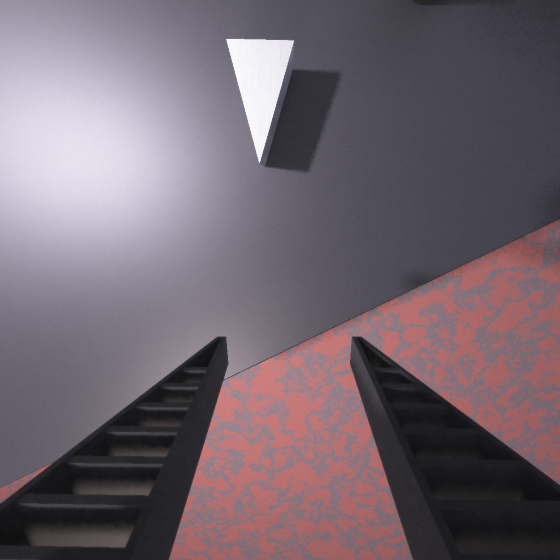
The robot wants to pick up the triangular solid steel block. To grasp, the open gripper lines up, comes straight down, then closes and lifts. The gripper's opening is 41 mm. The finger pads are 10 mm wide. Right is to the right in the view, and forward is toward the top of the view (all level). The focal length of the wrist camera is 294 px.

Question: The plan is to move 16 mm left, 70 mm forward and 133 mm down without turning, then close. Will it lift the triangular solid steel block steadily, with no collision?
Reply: Yes
